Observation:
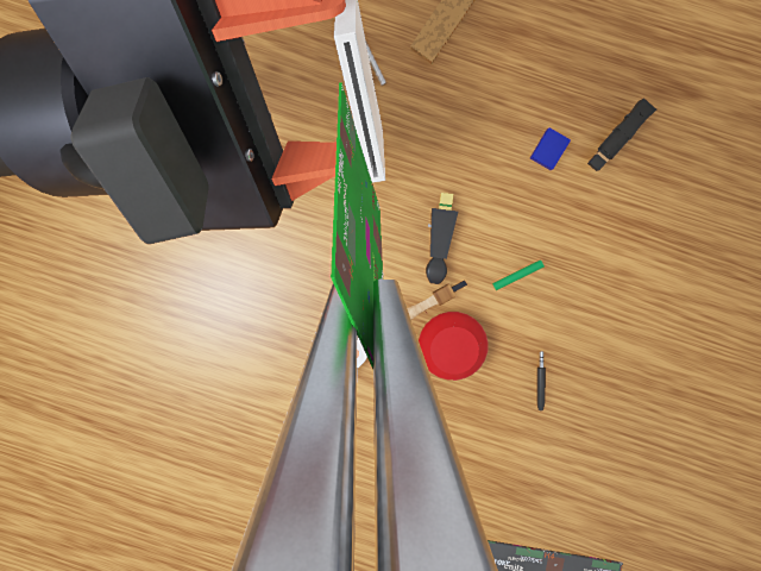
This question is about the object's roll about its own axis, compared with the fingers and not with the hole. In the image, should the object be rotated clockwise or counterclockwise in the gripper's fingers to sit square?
clockwise
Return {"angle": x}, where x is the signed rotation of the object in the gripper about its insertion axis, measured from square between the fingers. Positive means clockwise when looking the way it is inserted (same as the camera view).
{"angle": -15}
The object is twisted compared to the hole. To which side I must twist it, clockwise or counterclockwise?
Clockwise
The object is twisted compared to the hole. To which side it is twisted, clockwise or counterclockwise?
Counterclockwise
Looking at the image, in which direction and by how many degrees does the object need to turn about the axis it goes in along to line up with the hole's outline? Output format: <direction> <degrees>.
clockwise 3
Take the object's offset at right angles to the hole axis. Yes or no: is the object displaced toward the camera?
No
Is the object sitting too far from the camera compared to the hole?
Yes
